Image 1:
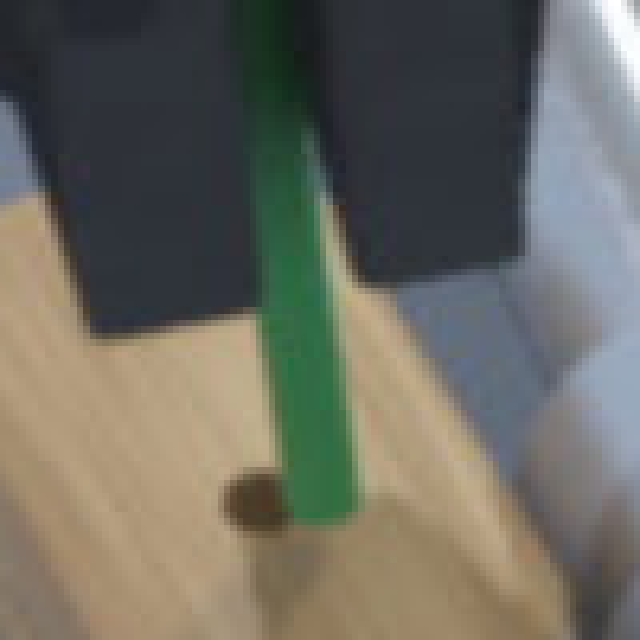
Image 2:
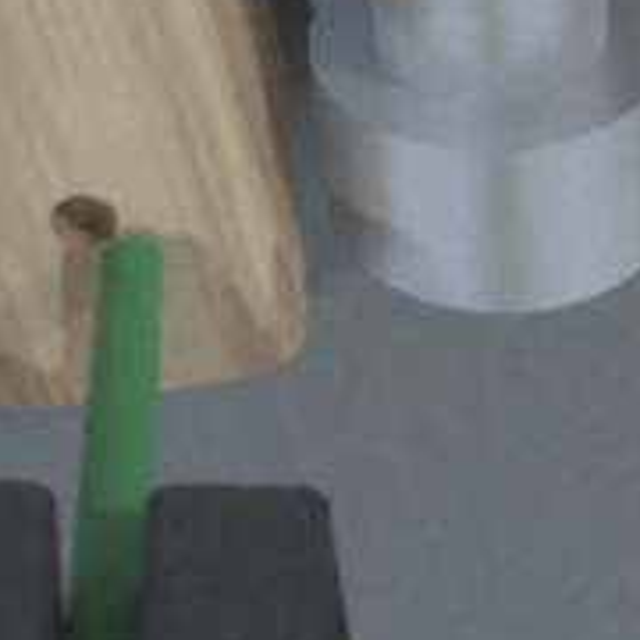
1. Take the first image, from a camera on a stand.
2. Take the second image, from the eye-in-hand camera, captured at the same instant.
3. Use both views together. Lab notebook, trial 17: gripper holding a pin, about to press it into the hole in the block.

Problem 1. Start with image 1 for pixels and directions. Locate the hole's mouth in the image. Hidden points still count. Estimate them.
x=261, y=501
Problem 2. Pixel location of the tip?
x=323, y=498
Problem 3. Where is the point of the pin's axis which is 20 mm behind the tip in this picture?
x=283, y=239
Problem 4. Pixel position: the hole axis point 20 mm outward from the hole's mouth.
x=230, y=270
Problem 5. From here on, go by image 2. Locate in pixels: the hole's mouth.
x=83, y=221
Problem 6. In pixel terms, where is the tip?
x=131, y=262
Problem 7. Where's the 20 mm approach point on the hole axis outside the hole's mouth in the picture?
x=65, y=459
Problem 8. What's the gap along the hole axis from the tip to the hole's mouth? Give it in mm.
1.7 mm
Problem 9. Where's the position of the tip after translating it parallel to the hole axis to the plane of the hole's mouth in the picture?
x=132, y=244
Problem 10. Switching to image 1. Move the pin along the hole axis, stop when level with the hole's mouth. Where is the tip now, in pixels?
x=325, y=517
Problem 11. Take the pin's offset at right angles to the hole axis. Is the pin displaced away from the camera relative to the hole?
No
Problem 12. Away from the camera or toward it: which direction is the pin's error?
Toward the camera.
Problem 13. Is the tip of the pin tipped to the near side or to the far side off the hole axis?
near side
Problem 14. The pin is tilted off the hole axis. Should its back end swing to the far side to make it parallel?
no
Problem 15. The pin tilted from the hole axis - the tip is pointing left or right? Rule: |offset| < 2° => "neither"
neither
